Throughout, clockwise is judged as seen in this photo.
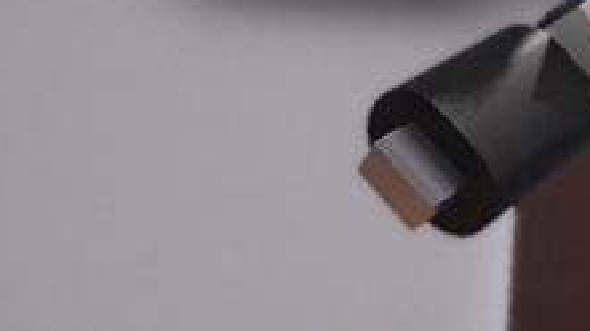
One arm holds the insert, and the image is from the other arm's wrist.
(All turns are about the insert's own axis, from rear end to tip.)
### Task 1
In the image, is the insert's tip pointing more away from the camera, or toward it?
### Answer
Toward

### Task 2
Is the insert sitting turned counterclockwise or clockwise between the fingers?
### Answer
Counterclockwise
